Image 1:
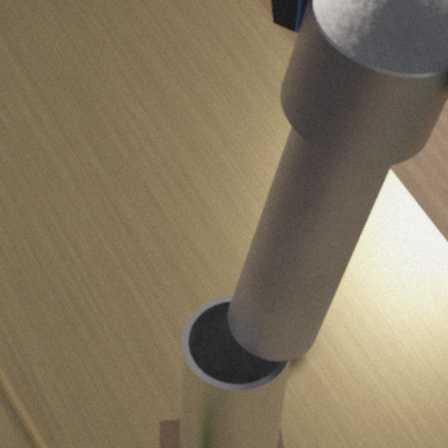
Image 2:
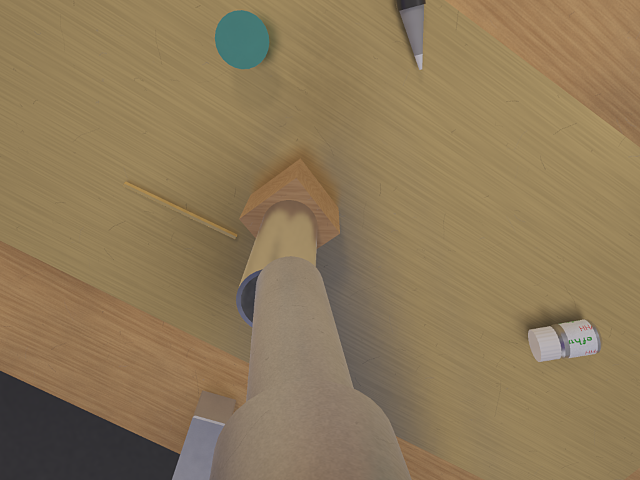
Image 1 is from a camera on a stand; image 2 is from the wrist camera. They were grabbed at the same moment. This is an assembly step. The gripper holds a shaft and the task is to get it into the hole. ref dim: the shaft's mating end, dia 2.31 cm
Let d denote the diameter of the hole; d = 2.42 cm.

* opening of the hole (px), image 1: [236, 341]
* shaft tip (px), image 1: [272, 322]
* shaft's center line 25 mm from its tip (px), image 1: [296, 261]
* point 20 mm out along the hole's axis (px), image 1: [240, 297]
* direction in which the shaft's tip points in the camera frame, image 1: [-0.21, 0.68, 0.70]
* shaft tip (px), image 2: [289, 288]
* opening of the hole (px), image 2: [275, 302]
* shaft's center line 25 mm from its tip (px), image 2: [293, 322]
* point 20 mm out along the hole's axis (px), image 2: [268, 336]
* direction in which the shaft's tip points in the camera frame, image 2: [-0.10, -0.28, 0.95]
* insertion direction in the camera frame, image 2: [0.01, -0.40, 0.92]
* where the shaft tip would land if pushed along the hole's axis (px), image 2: [290, 283]
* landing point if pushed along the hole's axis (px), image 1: [271, 329]
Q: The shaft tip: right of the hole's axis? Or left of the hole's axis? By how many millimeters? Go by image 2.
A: right, 4.3 mm
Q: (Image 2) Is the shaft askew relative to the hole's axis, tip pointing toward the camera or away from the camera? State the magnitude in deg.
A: away, 8 degrees
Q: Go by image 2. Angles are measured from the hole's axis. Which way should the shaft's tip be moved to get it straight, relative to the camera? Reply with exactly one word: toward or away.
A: toward
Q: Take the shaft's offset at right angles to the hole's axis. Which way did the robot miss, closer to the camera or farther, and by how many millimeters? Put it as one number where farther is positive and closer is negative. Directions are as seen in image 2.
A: -8.6 mm
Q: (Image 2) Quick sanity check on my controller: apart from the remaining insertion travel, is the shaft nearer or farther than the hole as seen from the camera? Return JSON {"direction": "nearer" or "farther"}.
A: {"direction": "nearer"}
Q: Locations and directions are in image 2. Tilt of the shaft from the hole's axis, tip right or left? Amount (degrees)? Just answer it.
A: left, 5 degrees
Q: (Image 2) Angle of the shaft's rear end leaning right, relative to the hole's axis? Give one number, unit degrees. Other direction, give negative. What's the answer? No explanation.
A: 5
